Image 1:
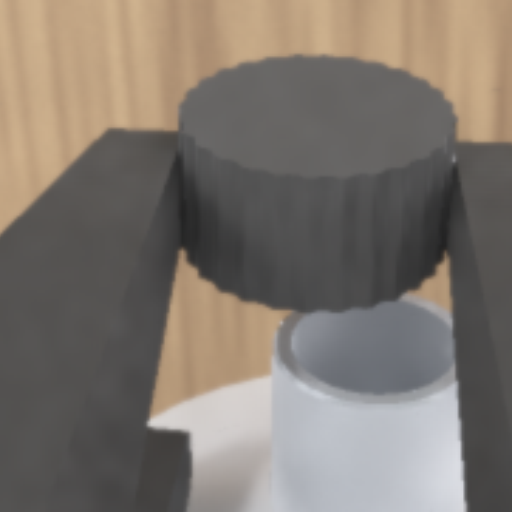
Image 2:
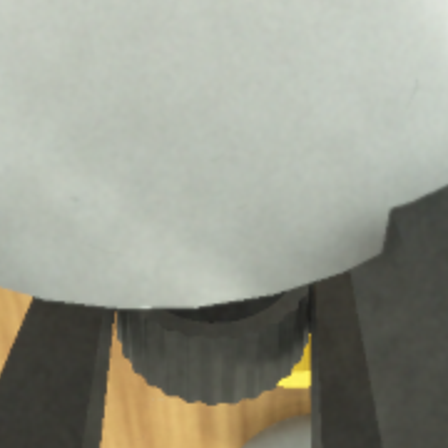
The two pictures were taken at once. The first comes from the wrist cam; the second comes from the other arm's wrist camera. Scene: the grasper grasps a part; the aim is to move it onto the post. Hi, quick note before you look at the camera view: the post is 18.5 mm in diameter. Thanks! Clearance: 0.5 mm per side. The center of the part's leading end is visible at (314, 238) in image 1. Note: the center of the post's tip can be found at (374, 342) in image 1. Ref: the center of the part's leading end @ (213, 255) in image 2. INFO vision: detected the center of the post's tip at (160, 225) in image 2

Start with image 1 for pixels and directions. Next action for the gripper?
Move the part 5.8 mm right and 3.4 mm towards the camera. Then guide it straight on.

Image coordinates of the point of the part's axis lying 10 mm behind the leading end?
(317, 138)

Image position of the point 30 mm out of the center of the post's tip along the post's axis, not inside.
(391, 35)

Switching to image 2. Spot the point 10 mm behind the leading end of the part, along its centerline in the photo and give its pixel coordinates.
(212, 309)

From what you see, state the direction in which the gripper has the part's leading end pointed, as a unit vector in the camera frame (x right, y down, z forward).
[-0.02, -0.75, -0.66]

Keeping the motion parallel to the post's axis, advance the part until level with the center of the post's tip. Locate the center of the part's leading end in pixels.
(214, 204)

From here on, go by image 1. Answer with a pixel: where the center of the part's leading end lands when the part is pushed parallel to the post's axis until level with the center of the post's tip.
(312, 319)

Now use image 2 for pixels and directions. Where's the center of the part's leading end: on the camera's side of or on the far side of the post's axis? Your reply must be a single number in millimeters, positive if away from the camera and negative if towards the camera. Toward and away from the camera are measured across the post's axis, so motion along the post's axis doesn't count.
3.0

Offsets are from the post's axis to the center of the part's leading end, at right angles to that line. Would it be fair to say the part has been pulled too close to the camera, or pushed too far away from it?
pushed
